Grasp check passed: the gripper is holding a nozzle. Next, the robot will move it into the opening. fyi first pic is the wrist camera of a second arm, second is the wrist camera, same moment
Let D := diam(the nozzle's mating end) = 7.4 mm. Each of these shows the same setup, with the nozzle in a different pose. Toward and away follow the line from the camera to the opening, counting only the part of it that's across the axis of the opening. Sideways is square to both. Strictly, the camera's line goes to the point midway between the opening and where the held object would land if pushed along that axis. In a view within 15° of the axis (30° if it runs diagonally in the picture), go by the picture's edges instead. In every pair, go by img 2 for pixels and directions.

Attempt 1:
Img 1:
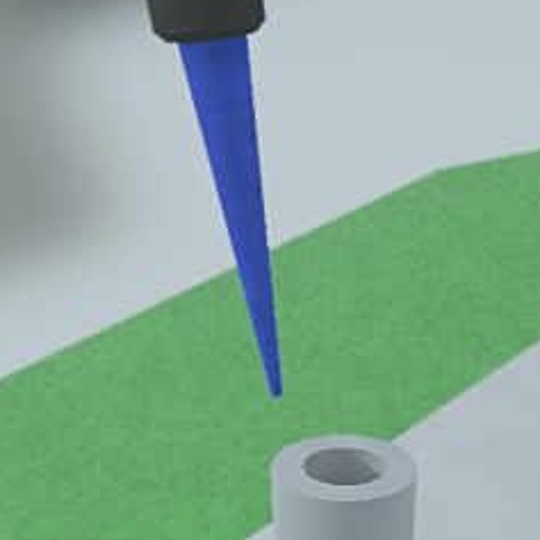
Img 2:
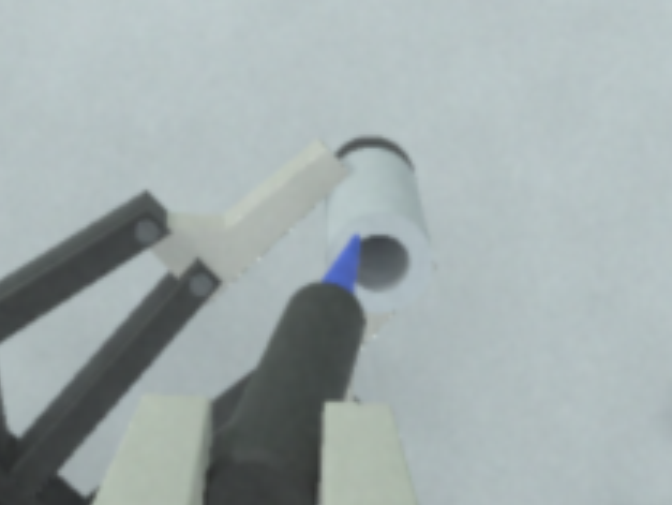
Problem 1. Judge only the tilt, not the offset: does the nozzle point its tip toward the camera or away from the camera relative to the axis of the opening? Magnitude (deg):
Away, 4.0°
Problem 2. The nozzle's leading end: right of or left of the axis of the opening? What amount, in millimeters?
Left, 3.6 mm
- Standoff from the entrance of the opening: 8.9 mm

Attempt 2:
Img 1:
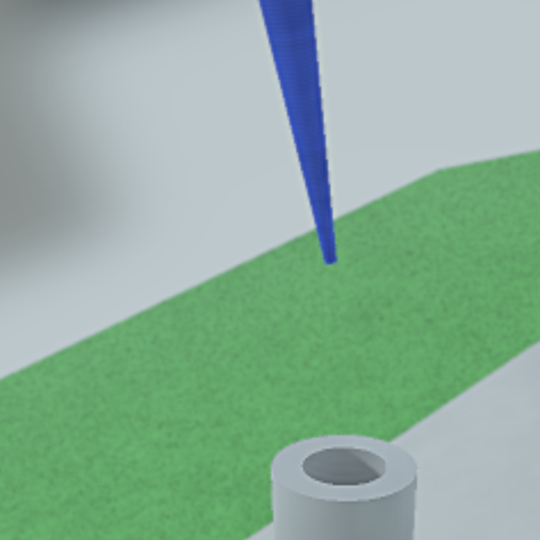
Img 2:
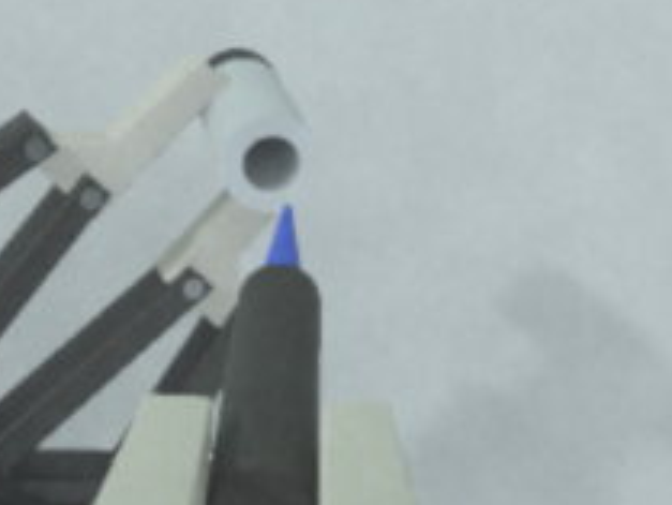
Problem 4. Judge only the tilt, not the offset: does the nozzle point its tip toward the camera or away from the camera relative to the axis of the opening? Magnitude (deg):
Away, 6.8°
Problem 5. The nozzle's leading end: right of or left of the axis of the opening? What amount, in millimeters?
Left, 0.7 mm
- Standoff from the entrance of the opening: 26.9 mm
